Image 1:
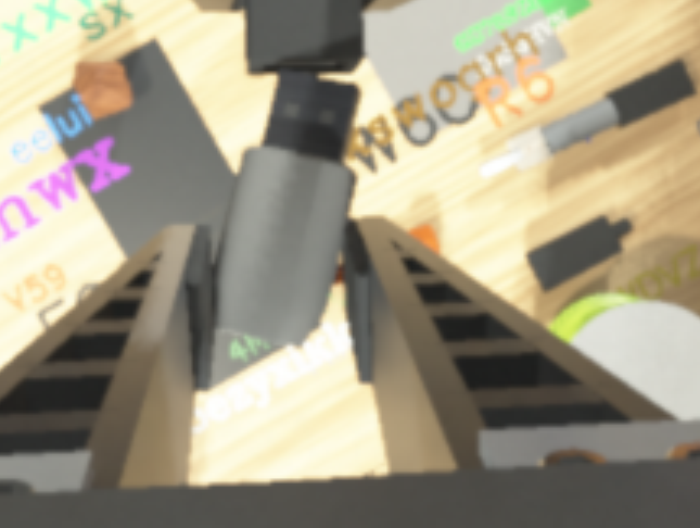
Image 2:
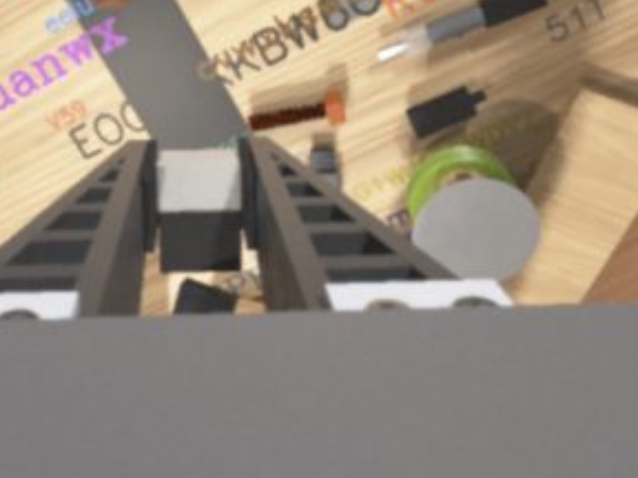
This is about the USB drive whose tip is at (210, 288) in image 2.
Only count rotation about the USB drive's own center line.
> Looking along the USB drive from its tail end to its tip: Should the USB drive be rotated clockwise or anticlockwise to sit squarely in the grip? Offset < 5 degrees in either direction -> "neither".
Clockwise
